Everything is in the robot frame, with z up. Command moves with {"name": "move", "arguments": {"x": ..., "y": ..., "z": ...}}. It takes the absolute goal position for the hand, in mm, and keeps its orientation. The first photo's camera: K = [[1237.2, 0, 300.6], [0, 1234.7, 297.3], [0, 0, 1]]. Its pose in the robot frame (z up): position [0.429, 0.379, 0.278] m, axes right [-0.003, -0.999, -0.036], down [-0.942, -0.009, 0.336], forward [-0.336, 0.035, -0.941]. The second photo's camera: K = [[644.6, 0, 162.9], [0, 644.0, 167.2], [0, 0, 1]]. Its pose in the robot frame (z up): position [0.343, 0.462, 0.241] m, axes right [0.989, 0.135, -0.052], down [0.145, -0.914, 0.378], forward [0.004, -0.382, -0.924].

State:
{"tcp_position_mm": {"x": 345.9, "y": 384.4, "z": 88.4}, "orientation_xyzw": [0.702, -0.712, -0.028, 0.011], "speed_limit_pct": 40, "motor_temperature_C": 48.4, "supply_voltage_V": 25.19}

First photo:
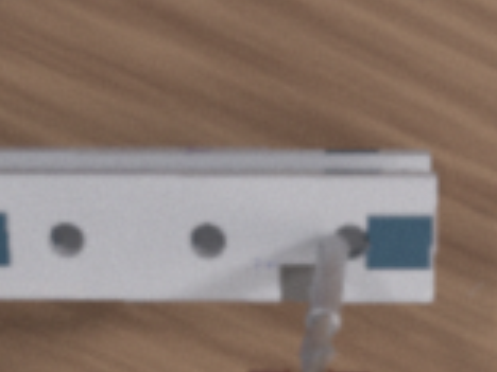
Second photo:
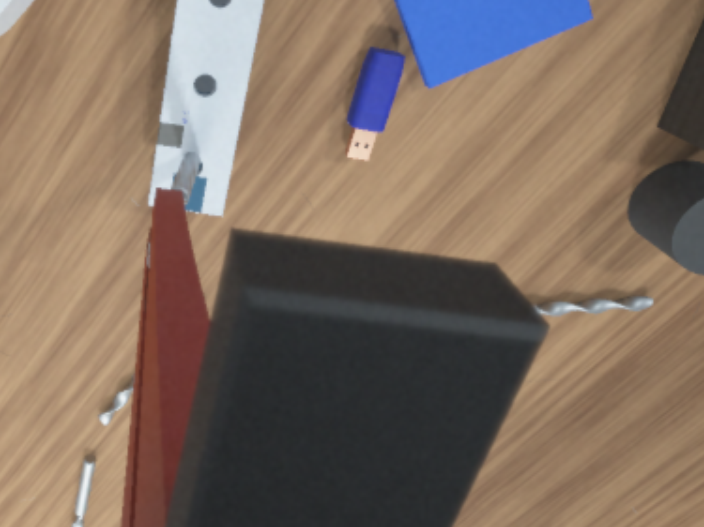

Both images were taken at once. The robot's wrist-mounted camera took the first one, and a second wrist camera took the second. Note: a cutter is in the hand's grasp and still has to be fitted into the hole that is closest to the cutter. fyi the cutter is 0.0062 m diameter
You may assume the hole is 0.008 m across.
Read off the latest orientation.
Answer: [0.702, -0.712, -0.028, 0.011]

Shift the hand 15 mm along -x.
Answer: {"name": "move", "arguments": {"x": 330.9, "y": 384.4, "z": 88.4}}
